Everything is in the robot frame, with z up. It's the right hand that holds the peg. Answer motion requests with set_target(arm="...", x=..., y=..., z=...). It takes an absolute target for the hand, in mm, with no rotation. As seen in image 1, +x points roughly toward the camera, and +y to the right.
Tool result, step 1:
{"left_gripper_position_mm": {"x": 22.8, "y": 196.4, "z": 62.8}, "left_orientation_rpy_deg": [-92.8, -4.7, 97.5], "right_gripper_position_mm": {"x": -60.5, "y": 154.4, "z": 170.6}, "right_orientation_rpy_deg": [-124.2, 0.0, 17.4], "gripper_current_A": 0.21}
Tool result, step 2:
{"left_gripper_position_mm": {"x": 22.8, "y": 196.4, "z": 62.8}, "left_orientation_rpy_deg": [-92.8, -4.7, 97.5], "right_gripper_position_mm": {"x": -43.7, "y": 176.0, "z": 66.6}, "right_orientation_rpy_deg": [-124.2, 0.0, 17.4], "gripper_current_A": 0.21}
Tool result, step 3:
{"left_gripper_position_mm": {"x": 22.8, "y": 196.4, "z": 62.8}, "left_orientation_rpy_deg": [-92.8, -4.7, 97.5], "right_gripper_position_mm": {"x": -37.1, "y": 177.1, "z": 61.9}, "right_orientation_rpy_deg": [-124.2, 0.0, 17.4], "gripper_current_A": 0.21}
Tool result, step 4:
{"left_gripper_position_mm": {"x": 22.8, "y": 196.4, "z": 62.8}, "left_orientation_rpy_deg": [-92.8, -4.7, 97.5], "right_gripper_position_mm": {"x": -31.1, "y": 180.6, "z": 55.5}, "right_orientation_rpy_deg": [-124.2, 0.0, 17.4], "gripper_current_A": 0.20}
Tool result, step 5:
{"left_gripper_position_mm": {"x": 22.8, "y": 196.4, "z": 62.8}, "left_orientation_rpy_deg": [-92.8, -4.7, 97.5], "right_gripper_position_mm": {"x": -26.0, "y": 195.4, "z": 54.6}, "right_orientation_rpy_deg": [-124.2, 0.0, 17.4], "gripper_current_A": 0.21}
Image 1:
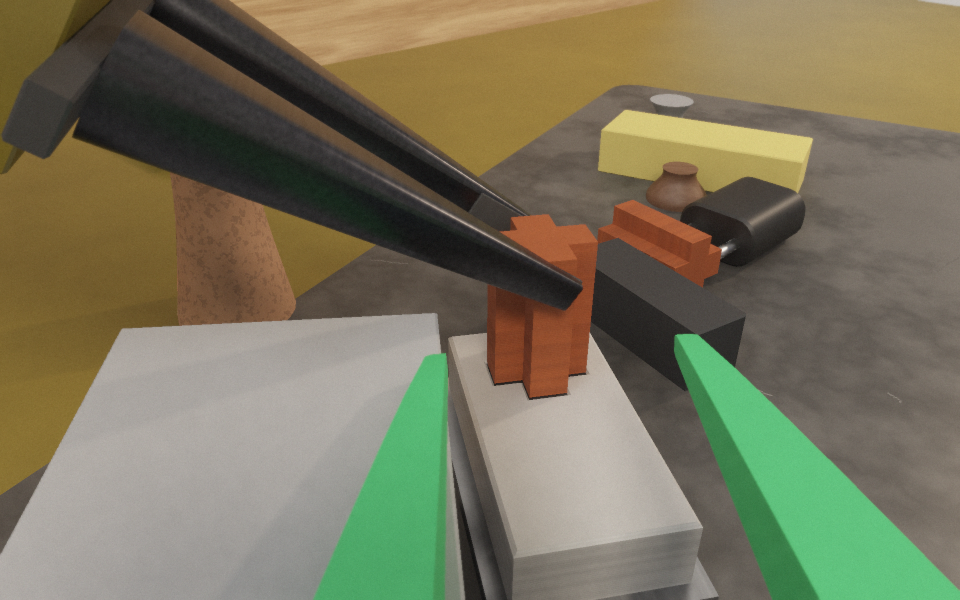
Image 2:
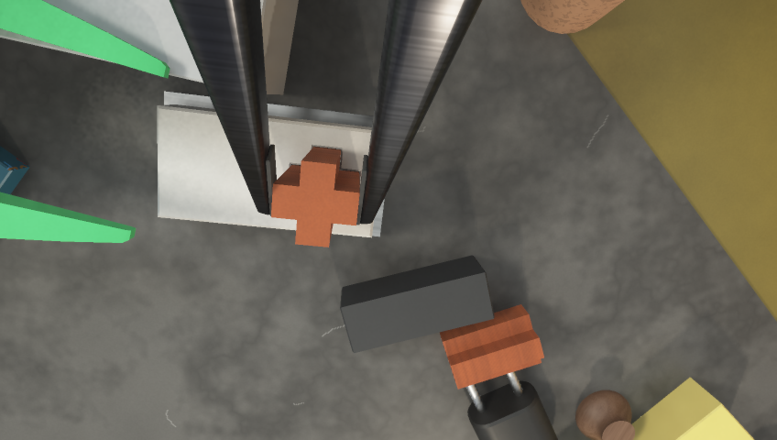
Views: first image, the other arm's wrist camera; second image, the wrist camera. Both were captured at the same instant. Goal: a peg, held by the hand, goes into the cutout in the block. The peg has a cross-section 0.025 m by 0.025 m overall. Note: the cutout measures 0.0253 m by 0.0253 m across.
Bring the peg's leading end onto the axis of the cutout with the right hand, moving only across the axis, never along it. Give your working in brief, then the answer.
Now at {"x": -26.0, "y": 195.4, "z": 54.6}
Move by {"x": 0.1, "y": 0.1, "z": 0.0}
x: -26.0 + 0.1 = -25.9
y: 195.4 + 0.1 = 195.5
z: 54.6 + 0.0 = 54.6
So: set_target(arm="right", x=-25.9, y=195.5, z=54.6)

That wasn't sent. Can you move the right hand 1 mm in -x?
set_target(arm="right", x=-27.0, y=195.4, z=54.6)

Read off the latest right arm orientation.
[-124.2, 0.0, 17.4]
